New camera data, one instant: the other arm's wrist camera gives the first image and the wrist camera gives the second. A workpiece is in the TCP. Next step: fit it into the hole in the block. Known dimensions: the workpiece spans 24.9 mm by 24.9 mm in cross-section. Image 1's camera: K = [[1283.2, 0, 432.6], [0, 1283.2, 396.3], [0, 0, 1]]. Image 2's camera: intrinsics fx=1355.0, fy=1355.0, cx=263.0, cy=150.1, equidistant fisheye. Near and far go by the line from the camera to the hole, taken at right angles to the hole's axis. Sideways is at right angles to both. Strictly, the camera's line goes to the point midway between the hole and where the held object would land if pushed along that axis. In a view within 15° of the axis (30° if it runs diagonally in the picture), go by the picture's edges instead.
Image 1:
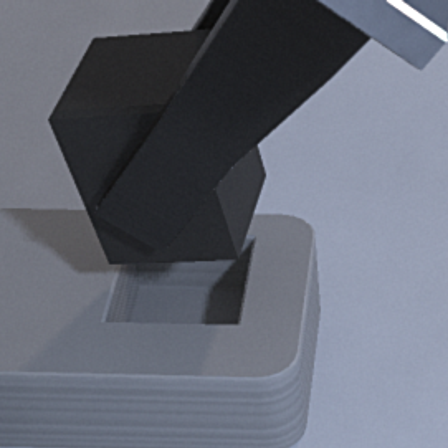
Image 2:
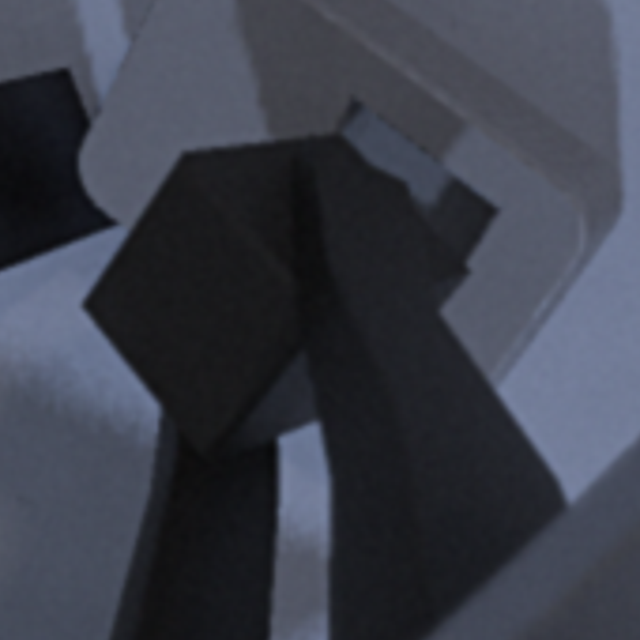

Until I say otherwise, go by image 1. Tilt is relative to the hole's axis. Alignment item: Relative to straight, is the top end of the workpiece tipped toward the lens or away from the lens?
The top end is tipped 3.3° away from the lens.
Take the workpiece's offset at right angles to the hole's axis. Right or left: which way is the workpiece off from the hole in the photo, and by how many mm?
Right, 3.6 mm
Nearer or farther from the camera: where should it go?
farther
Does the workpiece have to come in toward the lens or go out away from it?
out
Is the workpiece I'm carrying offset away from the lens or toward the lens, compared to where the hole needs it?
It's offset toward the lens.
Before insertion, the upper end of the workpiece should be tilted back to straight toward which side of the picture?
Right
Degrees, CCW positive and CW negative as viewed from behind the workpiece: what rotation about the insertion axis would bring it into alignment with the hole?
5.2°
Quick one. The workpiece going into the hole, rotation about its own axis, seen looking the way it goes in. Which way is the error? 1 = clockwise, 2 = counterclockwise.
1
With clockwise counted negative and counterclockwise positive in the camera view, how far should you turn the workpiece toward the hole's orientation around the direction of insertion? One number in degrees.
+5.2°
